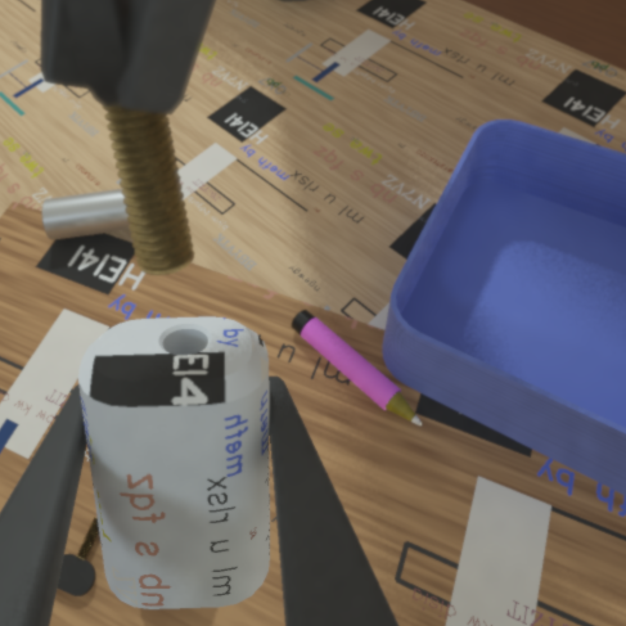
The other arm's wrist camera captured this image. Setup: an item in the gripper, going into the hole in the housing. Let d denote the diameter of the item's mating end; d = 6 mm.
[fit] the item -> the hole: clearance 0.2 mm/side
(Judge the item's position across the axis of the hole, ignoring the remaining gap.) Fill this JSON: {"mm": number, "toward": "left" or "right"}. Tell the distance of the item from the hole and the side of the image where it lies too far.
{"mm": 1.6, "toward": "left"}

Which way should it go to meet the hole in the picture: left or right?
Right

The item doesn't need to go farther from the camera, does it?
Yes, it does.

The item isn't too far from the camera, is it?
No, it isn't.

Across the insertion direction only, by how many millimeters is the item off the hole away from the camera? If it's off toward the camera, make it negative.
-17.4 mm

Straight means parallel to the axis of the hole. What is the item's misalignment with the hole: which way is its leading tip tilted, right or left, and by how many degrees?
Right, 7 degrees

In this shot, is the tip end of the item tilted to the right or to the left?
It's tilted to the right.

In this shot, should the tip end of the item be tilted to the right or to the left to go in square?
It should be tilted to the left.
